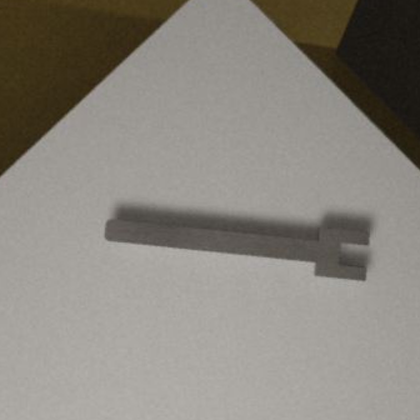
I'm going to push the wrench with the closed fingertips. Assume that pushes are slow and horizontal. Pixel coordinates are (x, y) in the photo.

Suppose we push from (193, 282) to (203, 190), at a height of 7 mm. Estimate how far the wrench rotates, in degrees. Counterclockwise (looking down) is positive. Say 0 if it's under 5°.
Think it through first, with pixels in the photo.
In the photo, it goes mostly up.
The center of mass is at (248, 244).
The push's line passes left of the center of mass.
Pushing up, left of the center of mass, turns it clockwise.
Answer: -27
